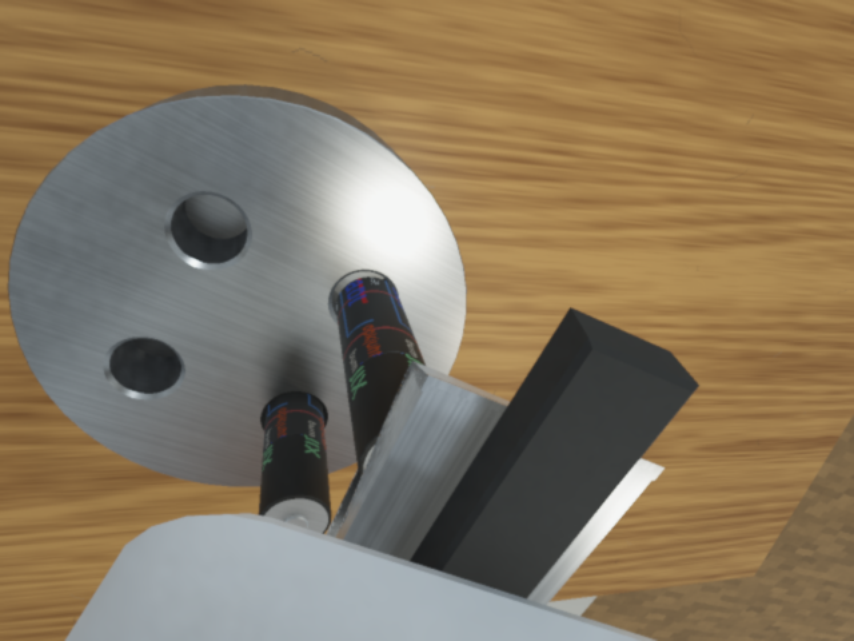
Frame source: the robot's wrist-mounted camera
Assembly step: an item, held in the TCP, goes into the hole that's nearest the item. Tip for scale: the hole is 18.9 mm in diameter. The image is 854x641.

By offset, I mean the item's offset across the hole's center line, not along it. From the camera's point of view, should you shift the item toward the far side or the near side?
The far side

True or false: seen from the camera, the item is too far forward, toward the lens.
True

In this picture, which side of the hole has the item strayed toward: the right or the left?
It has strayed toward the right.

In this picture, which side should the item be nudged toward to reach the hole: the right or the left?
It should be nudged toward the left.

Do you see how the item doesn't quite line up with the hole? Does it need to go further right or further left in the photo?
It needs to go further left.
